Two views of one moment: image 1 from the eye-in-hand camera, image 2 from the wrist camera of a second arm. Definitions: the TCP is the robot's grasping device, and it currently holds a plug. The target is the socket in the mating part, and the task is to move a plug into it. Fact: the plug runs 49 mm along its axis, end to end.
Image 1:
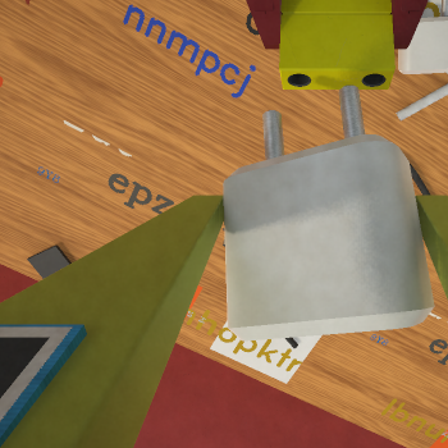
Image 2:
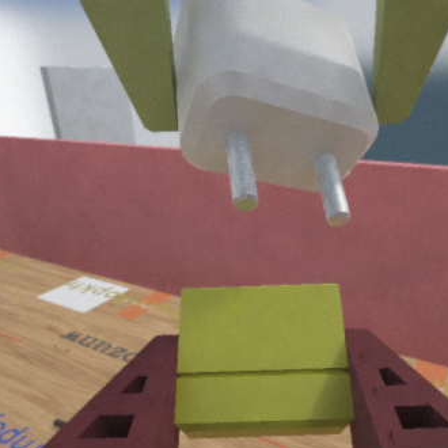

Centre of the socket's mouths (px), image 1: [336, 80]
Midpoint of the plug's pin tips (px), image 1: [308, 101]
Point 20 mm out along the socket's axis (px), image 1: [337, 153]
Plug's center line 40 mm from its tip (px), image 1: [327, 284]
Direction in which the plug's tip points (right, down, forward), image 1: [-0.10, -0.95, 0.28]
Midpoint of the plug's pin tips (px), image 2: [295, 213]
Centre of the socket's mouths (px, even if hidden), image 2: [260, 297]
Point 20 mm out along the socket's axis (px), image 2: [257, 211]
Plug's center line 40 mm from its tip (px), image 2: [265, 64]
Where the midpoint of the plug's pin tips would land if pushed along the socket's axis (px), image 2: [299, 269]
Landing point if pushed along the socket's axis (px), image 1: [309, 56]

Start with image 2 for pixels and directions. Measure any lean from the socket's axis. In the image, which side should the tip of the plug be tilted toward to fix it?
Left

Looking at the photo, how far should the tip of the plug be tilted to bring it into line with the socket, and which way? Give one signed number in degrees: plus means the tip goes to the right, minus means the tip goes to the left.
-5.8°

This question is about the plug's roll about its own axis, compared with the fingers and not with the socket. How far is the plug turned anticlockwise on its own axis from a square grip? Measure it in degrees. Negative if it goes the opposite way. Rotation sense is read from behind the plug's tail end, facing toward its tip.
23.9

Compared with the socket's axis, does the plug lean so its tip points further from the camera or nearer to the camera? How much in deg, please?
Further, 0.5°

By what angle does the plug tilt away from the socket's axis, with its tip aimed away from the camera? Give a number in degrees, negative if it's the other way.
0.5

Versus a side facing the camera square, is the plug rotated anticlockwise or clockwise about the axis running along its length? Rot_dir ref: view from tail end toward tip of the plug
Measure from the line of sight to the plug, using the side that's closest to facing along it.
Anticlockwise

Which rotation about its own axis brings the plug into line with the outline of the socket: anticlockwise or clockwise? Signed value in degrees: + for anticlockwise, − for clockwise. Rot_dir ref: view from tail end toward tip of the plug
-23.9

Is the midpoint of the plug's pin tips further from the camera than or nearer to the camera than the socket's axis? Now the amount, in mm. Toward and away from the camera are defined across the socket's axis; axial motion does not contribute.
Nearer, 9.5 mm

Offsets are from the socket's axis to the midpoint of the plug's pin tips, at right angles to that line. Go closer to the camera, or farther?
Farther.
